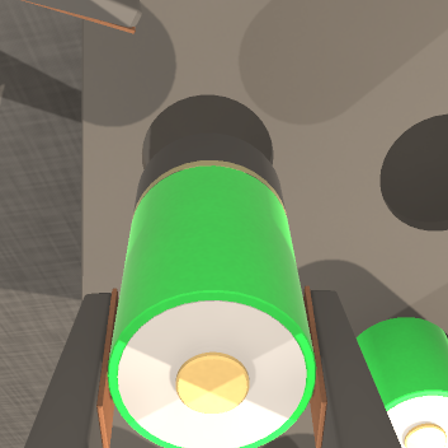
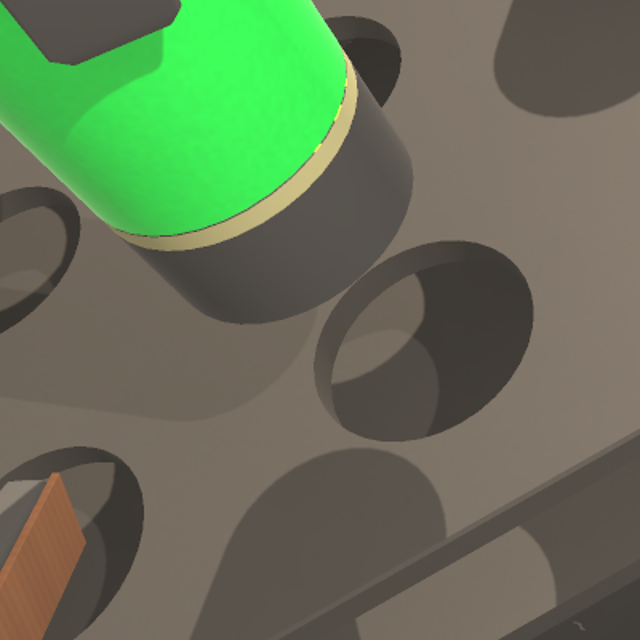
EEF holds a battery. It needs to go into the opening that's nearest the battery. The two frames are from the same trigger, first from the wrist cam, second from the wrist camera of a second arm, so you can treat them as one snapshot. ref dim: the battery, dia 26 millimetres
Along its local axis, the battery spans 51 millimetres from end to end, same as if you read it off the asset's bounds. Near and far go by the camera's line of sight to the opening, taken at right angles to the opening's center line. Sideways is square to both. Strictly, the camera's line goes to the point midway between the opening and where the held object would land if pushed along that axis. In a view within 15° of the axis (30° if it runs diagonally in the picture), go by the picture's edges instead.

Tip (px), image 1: [209, 199]
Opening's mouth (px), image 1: [207, 157]
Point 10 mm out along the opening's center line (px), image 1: [208, 178]
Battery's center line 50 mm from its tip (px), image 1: [212, 380]
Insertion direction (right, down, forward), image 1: [-0.04, -0.47, 0.88]
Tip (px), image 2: [292, 215]
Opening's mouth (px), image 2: [421, 336]
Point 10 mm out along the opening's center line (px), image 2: [383, 287]
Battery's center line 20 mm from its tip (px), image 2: [172, 70]
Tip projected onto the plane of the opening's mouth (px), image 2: [402, 347]
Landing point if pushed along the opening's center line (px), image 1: [208, 146]
